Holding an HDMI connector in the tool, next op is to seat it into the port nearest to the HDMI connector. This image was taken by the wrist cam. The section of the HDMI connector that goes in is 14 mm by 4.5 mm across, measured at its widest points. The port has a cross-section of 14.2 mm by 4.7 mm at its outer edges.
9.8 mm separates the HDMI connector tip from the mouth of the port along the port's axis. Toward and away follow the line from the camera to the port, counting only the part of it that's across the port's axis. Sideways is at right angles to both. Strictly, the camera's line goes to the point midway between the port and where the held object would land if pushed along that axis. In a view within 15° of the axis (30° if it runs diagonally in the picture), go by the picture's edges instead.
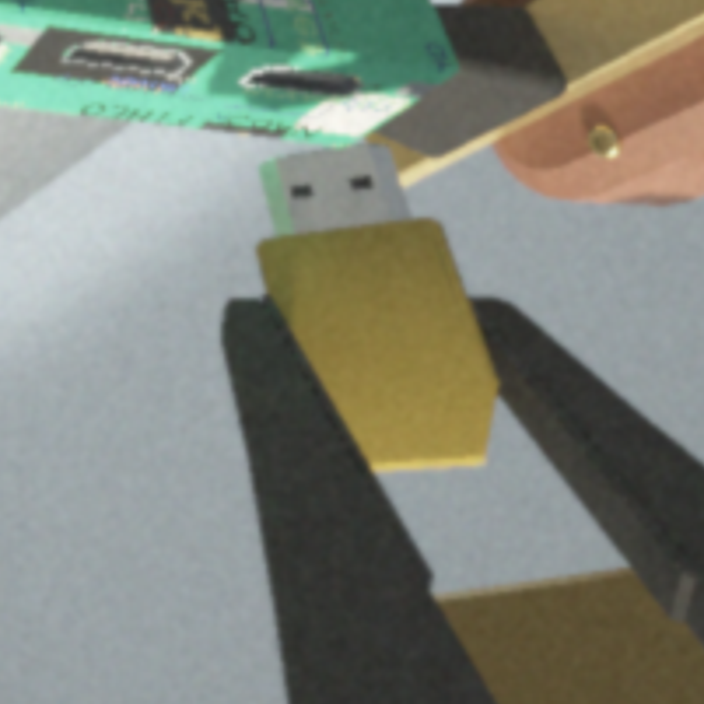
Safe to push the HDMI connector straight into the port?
No. Tilt the HDMI connector's rear end 2 degrees nearer to the camera, pivoting on its tip. Roll it 40 degrees clockwise, as seen from its rear end. Shift the HDMI connector 0.8 mm to the right and 1.7 mm further from the camera. Then guide it straight in.

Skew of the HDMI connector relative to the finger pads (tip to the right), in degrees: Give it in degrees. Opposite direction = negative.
0

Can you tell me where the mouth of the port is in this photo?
(306, 81)

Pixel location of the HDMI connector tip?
(321, 155)

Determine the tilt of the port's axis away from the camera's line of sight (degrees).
66

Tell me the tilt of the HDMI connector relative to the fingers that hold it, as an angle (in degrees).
36

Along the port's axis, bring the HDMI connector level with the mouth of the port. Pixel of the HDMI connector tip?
(296, 76)
